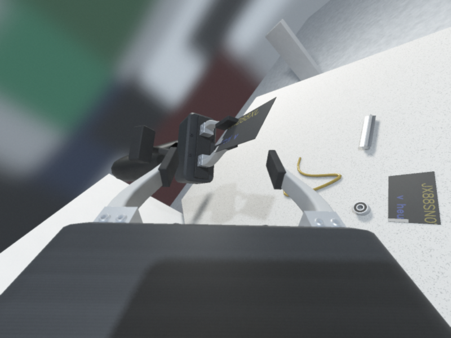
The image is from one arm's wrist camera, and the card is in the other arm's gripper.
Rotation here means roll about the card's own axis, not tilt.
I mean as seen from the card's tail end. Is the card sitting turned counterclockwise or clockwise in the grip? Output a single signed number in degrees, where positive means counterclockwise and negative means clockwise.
27

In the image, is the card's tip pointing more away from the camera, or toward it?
Toward

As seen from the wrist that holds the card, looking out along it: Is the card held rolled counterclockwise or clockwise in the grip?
Counterclockwise
